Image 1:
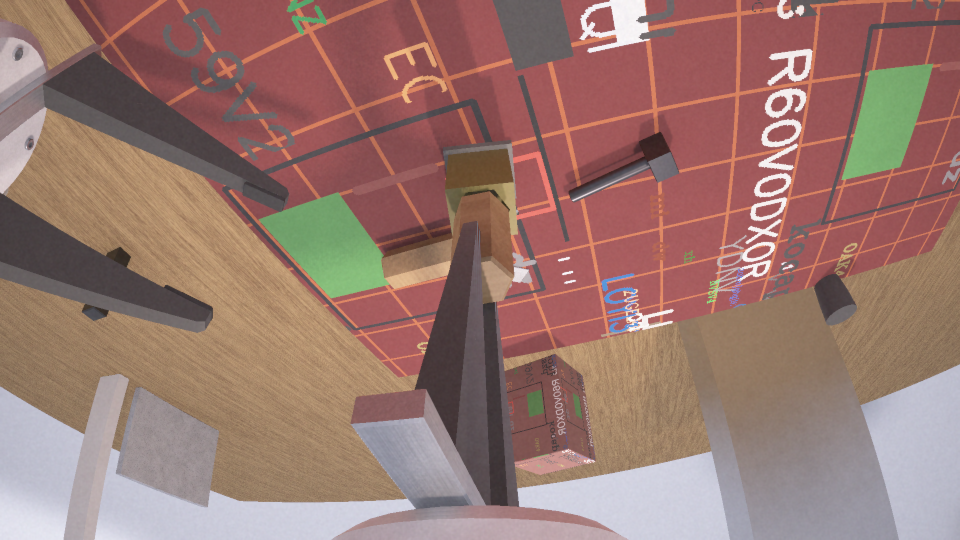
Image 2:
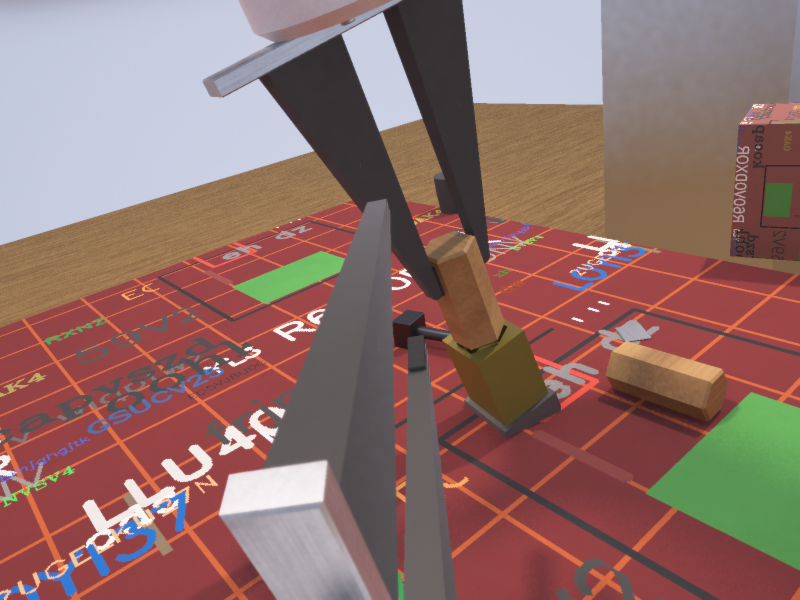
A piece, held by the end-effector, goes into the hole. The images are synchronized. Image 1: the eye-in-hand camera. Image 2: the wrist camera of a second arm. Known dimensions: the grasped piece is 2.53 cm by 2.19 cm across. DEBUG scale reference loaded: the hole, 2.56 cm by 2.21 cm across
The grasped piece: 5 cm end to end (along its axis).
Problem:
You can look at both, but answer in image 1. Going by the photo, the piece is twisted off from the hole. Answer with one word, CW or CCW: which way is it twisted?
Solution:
CCW
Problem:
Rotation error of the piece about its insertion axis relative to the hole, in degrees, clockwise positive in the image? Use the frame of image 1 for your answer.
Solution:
-6
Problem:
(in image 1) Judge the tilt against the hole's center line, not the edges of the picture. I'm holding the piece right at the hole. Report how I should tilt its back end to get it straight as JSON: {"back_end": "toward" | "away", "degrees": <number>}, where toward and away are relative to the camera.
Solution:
{"back_end": "toward", "degrees": 2}
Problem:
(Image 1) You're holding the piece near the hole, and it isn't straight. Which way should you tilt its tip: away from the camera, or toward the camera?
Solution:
away
